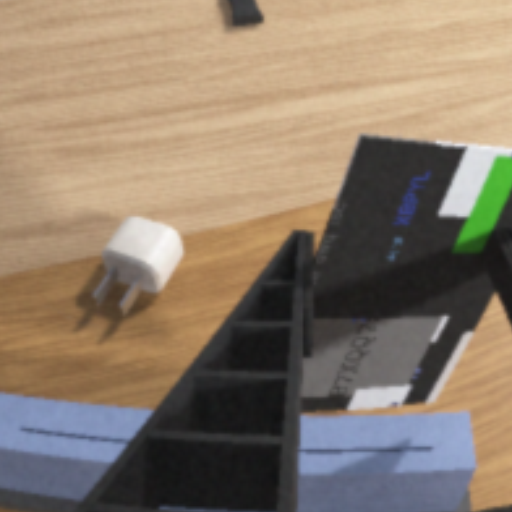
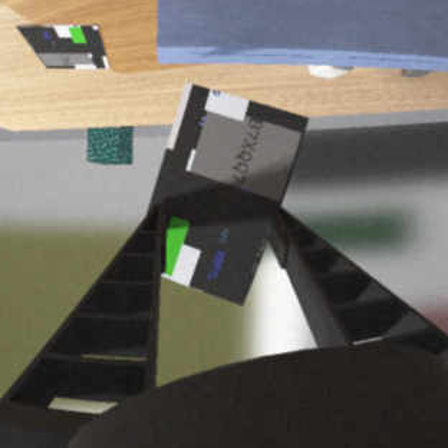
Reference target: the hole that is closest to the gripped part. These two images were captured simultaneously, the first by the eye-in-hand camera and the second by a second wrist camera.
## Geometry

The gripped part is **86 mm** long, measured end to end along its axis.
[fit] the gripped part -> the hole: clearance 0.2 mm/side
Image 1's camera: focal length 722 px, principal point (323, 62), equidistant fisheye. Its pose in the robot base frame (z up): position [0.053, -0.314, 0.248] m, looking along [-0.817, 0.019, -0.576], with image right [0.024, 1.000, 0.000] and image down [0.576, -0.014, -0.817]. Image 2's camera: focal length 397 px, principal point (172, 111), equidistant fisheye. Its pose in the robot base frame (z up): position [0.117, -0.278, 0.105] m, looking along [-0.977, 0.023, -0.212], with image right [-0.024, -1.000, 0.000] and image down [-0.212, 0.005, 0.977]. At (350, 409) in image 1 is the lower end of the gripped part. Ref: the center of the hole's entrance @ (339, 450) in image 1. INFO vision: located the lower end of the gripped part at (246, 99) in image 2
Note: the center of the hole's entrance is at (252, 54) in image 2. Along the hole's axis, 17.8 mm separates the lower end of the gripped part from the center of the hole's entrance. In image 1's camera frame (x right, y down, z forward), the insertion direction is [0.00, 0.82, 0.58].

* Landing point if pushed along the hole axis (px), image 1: (348, 435)
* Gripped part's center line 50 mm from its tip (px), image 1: (414, 274)
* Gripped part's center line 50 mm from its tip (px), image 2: (210, 212)
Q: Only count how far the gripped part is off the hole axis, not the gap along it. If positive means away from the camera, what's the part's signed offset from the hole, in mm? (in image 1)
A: +5.2 mm
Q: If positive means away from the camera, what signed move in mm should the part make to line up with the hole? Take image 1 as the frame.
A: -5.2 mm
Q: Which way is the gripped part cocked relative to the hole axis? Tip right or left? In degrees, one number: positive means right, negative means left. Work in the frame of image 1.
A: -16
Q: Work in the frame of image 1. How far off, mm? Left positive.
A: -2.3 mm
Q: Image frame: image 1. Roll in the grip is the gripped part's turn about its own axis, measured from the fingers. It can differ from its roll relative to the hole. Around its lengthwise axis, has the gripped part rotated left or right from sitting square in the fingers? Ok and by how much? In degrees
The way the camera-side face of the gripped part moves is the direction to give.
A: Right, 18°
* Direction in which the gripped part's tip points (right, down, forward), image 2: [0.29, -0.96, -0.03]
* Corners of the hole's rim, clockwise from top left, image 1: (249, 447), (429, 446), (429, 450), (249, 451)
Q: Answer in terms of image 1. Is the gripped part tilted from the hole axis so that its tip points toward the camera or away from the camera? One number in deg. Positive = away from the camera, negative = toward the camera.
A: -15
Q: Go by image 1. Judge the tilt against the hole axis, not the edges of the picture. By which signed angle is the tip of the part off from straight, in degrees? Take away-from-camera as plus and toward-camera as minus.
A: -15°
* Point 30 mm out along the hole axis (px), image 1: (341, 404)
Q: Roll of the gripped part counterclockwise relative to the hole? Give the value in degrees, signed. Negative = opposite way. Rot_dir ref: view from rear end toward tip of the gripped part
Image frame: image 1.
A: 16
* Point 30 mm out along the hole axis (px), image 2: (256, 126)
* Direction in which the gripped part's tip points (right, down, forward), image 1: [-0.29, 0.89, 0.34]
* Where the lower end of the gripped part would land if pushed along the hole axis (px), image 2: (244, 58)
